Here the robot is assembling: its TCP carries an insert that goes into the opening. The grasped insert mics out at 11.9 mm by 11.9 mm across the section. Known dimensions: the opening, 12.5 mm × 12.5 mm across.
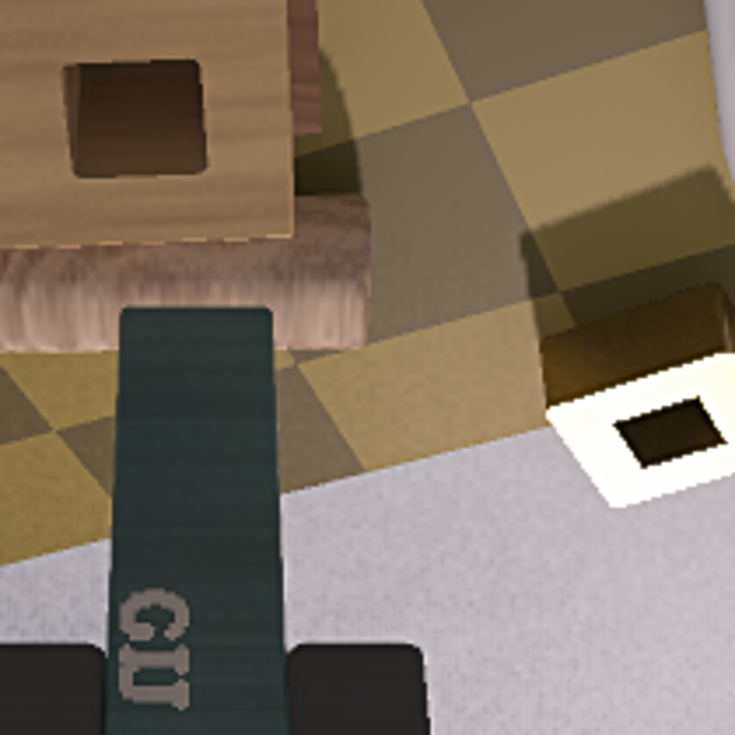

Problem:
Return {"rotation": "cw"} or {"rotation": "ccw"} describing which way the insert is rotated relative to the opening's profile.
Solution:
{"rotation": "cw"}
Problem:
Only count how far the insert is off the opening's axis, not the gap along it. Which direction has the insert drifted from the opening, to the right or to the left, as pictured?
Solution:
It has drifted to the right.
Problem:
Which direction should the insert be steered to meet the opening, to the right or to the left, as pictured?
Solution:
It should be steered to the left.
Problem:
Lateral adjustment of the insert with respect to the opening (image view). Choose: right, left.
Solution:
Left
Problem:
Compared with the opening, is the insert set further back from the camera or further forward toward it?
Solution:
Further back
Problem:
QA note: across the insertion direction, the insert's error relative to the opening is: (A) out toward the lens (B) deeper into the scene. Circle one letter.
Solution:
B
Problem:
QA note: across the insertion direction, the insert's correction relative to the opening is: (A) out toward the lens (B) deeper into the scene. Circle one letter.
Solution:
A
